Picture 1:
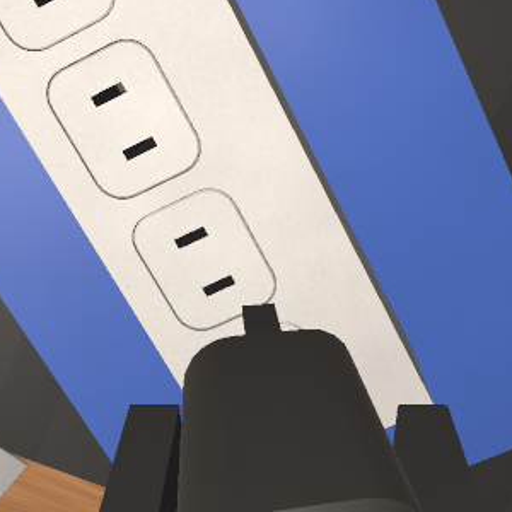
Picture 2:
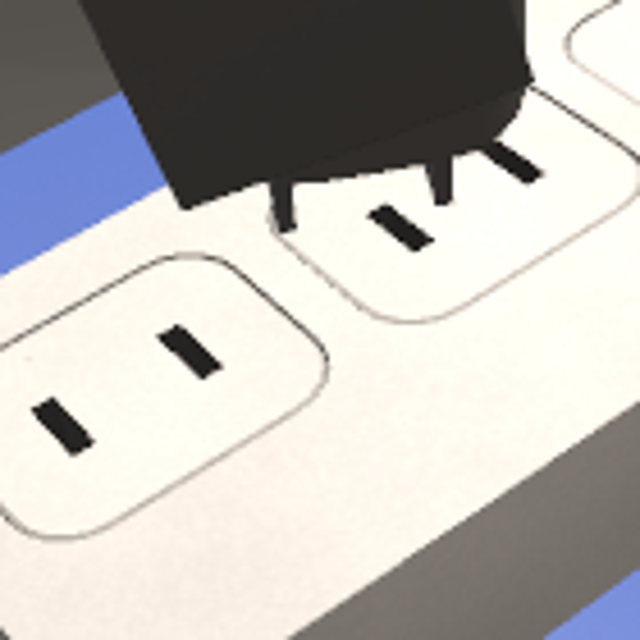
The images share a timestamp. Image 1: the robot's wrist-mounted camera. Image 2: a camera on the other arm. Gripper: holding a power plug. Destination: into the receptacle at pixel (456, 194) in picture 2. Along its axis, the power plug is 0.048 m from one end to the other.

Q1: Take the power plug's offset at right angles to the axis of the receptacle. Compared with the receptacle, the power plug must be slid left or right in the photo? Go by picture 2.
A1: Right
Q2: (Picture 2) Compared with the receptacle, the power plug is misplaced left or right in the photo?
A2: Left
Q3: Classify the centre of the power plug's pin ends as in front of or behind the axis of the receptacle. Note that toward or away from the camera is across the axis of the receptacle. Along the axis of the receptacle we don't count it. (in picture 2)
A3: in front
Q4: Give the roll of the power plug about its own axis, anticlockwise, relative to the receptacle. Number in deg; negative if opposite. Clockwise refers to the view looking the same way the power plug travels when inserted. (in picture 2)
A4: -26
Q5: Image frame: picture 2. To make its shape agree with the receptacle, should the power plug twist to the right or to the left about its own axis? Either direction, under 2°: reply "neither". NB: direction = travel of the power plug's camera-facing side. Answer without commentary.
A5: right
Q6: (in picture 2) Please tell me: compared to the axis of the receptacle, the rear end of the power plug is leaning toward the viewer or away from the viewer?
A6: toward
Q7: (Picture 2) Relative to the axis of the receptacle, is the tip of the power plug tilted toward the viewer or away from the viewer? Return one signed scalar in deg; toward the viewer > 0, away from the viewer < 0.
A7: -8
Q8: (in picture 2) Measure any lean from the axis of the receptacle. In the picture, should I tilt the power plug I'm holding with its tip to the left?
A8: No
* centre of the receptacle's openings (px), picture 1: (205, 262)
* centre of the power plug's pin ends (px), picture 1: (258, 337)
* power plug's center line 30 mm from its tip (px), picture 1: (282, 468)
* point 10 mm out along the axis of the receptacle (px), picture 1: (197, 287)
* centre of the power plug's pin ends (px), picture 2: (359, 193)
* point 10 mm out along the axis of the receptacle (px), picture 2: (444, 105)
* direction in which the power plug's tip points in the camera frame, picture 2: [-0.07, 0.74, 0.67]
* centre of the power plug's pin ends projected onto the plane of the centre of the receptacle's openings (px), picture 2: (379, 304)
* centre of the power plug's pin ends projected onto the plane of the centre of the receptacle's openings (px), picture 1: (260, 300)
